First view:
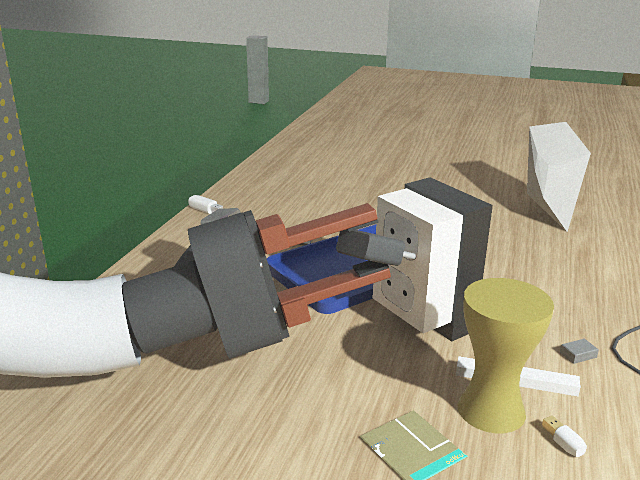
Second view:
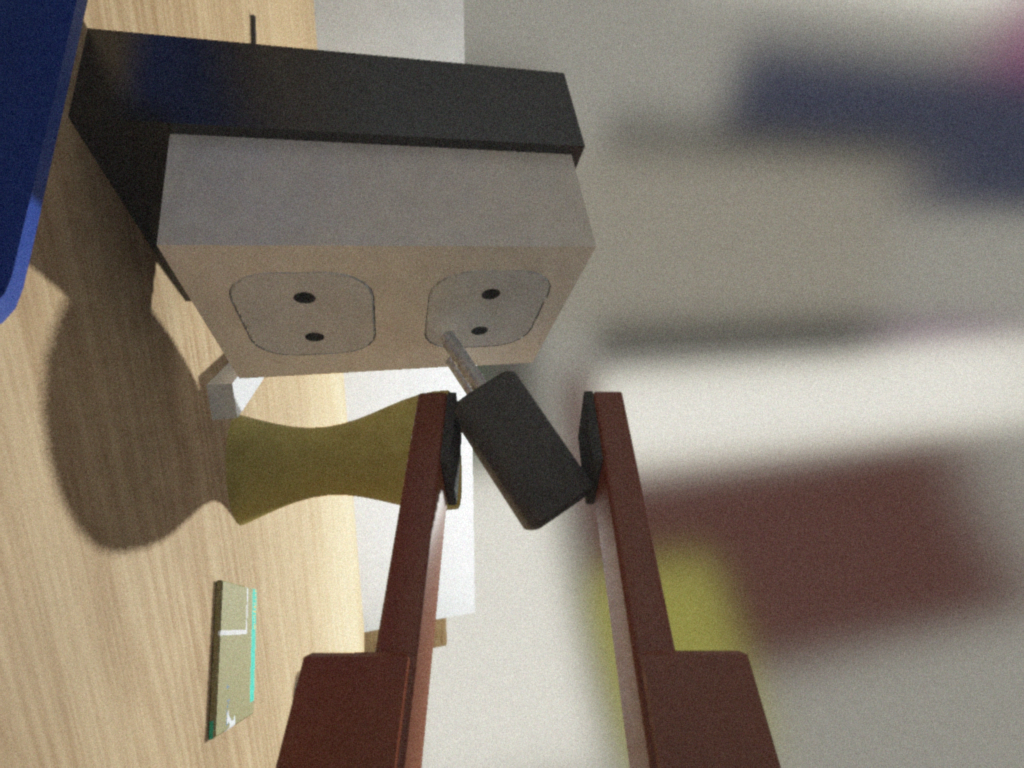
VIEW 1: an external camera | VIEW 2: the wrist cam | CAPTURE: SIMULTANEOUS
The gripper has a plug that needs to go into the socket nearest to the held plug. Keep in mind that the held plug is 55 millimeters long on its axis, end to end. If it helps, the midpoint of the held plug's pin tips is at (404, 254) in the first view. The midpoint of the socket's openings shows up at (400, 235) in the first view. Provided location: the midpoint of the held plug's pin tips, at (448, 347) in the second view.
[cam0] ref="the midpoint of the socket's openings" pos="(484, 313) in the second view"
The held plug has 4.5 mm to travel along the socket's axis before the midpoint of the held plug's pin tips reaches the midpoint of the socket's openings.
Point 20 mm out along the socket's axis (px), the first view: (379, 242)
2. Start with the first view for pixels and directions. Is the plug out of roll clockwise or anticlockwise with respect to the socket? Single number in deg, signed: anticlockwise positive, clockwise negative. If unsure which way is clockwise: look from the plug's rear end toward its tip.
12
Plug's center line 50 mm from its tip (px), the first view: (357, 243)
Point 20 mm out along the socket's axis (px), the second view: (495, 379)
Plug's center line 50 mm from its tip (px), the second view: (548, 497)
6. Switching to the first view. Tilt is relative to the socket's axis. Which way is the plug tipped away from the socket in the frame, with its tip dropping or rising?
dropping
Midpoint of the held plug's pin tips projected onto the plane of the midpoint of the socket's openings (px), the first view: (408, 252)
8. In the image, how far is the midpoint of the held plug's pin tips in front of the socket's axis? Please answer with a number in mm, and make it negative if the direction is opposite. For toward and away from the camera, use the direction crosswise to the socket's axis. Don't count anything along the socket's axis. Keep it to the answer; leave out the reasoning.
3
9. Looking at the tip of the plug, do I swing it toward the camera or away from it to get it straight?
Toward
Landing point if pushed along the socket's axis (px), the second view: (446, 333)
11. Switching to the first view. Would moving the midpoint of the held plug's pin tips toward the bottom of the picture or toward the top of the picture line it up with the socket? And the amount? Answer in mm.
Up, 14 mm
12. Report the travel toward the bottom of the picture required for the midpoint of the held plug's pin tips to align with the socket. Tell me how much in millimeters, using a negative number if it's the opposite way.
-14
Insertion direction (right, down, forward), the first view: [0.83, -0.24, 0.51]
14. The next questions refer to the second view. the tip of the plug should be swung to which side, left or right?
right
